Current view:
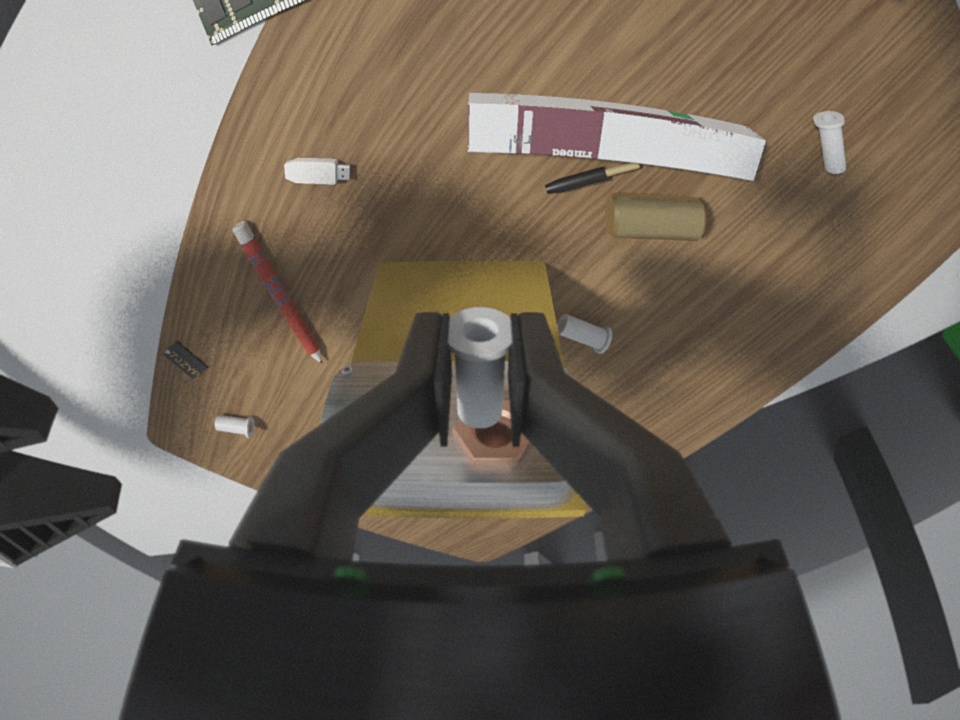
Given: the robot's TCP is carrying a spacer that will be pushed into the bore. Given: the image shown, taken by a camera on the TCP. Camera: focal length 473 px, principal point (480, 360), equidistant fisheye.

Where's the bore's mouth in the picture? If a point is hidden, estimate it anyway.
(495, 427)
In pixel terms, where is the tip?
(480, 410)
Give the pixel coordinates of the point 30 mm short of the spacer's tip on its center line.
(479, 332)
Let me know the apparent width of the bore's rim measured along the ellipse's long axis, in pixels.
41 px
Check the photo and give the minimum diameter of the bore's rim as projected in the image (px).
33 px
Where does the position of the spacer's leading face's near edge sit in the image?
(479, 428)
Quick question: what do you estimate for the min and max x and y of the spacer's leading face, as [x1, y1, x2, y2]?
[457, 393, 502, 428]
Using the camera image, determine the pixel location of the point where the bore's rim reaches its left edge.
(474, 427)
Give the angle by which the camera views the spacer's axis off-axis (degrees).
39 degrees
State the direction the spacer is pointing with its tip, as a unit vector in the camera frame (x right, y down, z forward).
[0.00, 0.71, 0.71]
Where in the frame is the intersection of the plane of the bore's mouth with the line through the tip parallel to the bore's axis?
(480, 440)
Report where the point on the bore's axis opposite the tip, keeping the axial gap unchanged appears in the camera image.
(496, 397)
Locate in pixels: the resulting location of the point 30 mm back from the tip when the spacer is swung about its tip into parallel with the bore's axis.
(480, 332)
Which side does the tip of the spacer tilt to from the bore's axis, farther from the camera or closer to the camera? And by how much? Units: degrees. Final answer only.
0 degrees
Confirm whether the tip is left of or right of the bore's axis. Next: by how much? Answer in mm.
left, 4.7 mm
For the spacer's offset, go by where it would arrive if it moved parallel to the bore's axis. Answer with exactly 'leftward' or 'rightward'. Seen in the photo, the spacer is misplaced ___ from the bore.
leftward
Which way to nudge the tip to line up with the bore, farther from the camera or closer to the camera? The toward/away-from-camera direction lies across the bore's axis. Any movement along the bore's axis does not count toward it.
farther
